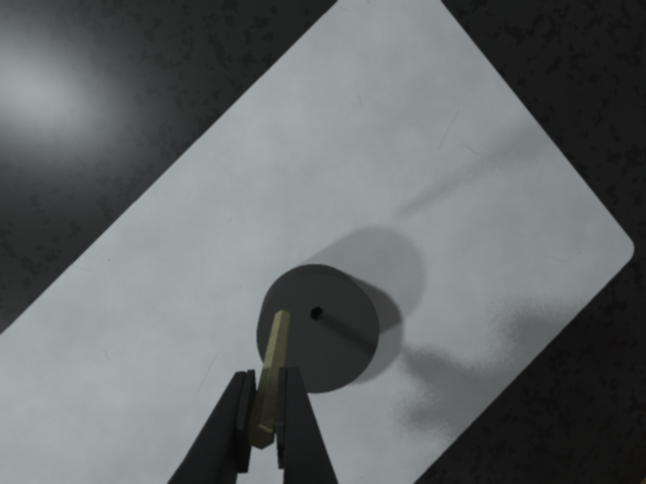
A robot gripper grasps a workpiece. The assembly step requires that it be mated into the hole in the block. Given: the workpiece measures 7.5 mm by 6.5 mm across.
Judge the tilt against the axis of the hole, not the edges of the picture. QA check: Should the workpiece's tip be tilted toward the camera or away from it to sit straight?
The tip should be tilted 5.3° away from the camera.
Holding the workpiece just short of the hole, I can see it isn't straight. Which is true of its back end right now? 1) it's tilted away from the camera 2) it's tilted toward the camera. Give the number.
1
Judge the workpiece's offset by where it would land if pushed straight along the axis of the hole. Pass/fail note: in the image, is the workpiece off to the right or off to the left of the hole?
Off to the left
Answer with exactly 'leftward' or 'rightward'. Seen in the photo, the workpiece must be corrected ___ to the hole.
rightward
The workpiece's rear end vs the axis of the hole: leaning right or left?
left
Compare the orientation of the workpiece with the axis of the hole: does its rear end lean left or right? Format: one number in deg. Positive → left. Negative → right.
5.3
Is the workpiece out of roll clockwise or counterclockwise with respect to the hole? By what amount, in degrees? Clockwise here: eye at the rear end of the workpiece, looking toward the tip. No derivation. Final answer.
counterclockwise, 8.9°
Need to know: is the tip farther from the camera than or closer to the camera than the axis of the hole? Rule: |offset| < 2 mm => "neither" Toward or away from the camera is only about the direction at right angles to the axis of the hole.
closer
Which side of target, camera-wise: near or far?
Near.
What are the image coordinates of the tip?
[282, 316]
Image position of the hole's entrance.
[317, 313]
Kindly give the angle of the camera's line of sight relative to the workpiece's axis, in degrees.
25.7°
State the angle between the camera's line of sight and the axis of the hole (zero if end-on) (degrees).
19.8°
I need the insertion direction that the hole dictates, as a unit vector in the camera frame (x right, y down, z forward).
[-0.12, -0.09, 0.99]
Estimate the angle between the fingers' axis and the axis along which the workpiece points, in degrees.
3.0°
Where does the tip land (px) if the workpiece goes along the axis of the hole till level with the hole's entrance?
[283, 299]
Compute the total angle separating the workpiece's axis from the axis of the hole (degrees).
7.6°
